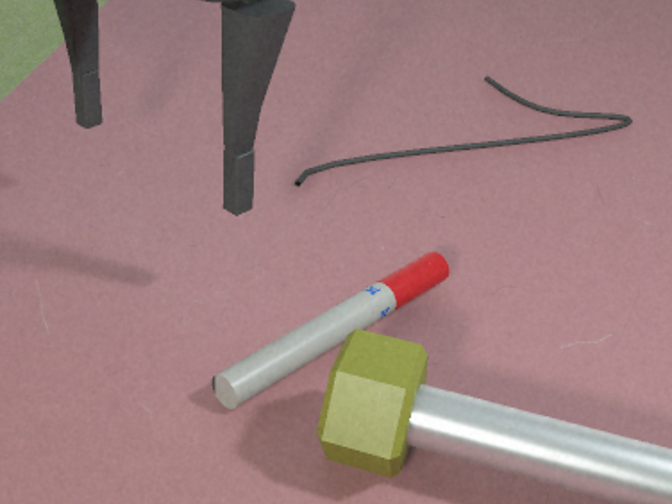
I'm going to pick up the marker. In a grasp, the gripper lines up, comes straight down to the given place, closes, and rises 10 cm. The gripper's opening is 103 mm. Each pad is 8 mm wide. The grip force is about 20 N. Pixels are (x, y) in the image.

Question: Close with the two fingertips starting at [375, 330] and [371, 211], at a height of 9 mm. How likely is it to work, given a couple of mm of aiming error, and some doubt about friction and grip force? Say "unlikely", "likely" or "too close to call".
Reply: too close to call
